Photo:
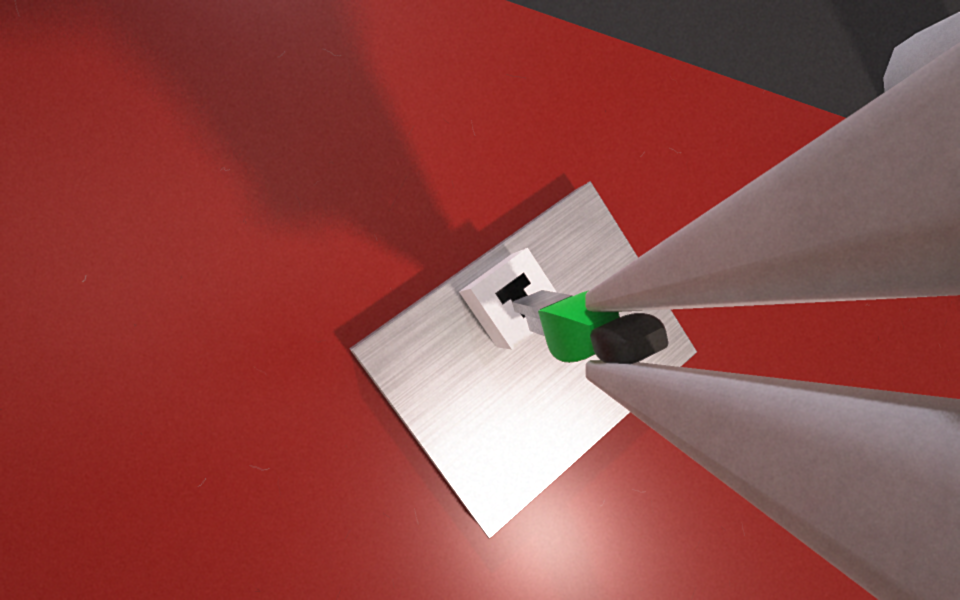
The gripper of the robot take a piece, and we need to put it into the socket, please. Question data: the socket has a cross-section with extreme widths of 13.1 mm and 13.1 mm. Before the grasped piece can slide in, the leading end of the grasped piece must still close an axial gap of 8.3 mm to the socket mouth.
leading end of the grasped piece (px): (530, 312)
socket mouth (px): (519, 298)
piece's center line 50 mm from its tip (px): (633, 339)
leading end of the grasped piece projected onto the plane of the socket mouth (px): (521, 312)
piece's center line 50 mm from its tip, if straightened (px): (611, 307)
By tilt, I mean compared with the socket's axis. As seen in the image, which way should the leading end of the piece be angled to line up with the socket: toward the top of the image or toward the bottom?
bottom
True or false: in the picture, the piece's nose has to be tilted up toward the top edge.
False
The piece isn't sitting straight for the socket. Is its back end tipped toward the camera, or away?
Away
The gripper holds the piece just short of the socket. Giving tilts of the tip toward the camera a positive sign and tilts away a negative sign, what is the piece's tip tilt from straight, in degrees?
+6°
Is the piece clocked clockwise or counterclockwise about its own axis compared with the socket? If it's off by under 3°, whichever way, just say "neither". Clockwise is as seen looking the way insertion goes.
clockwise
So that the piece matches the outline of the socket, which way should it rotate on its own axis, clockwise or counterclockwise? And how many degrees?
counterclockwise, 15°
